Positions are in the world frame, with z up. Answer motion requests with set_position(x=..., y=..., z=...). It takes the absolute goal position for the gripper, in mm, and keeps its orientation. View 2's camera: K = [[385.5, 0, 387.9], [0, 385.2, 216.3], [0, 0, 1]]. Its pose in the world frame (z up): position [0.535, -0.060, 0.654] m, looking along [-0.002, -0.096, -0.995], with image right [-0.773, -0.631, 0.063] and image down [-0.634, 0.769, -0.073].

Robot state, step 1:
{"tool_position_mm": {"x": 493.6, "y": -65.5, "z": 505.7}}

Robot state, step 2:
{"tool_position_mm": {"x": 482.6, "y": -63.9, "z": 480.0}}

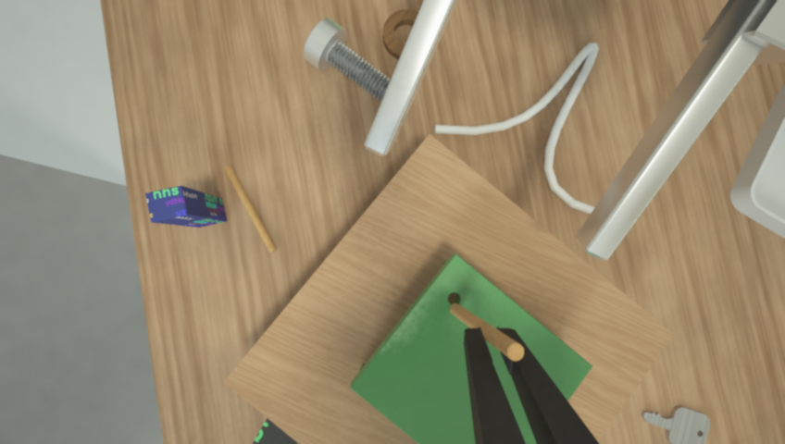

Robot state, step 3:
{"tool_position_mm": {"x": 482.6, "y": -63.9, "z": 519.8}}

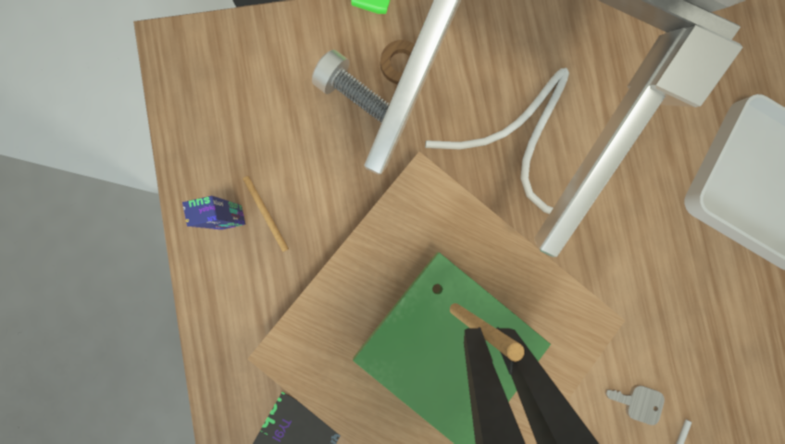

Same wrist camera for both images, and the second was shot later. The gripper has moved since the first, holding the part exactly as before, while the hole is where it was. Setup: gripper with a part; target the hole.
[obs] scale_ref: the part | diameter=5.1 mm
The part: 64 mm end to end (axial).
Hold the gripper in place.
set_position(x=482.6, y=-63.9, z=519.8)
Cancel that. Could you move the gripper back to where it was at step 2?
set_position(x=482.6, y=-63.9, z=480.0)
